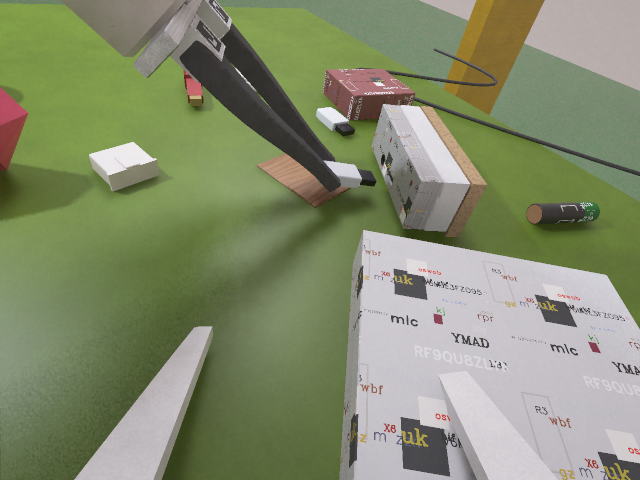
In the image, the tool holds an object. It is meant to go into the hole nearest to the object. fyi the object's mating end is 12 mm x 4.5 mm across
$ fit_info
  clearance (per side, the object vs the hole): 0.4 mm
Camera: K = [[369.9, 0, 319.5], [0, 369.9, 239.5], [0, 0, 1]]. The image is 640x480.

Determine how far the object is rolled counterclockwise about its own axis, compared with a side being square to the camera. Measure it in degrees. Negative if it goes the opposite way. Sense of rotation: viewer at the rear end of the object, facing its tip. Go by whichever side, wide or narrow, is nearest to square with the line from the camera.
-32
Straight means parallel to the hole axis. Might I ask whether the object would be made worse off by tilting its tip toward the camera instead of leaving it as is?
No
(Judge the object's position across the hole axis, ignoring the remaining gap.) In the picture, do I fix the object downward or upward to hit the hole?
Fix it upward in the picture.
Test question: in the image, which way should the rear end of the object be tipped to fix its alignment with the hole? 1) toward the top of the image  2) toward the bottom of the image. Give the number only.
2
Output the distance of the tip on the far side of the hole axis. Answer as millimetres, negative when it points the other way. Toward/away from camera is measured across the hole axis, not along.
-2.0
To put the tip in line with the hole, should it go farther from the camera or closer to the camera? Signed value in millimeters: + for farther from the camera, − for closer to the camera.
2.0
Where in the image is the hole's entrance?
(390, 177)
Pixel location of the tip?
(372, 178)
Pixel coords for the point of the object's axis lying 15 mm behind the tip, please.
(352, 176)
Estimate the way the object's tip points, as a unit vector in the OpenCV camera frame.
[0.93, 0.06, 0.36]
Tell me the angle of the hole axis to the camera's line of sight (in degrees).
70
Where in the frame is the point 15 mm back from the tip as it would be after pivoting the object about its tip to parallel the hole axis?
(350, 177)
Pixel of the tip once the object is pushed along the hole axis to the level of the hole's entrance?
(390, 179)
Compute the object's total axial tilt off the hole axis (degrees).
11
